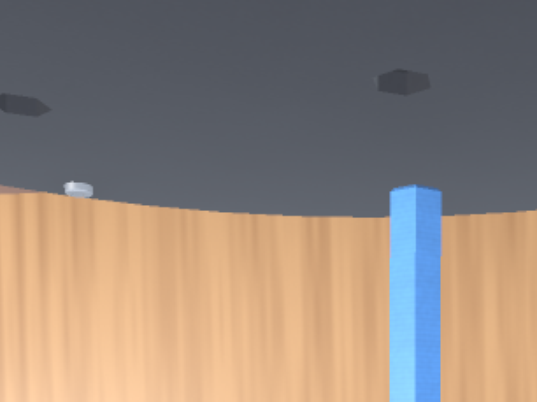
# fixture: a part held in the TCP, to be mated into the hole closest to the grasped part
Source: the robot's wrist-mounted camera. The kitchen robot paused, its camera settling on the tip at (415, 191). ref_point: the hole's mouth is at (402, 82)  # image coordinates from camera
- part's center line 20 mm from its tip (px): (415, 350)
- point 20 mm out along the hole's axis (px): (401, 234)
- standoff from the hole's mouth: 16.0 mm
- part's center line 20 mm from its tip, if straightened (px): (415, 350)
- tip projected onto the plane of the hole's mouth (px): (416, 63)
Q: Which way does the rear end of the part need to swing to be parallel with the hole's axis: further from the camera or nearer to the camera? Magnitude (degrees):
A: 0°
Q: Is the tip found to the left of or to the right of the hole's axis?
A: right
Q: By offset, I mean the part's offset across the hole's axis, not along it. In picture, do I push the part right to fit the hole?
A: No
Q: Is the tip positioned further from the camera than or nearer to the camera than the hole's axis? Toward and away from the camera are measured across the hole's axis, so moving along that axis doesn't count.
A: nearer
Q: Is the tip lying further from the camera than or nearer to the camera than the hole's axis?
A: nearer
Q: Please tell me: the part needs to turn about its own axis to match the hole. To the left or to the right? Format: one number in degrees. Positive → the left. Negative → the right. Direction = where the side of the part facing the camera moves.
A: 7
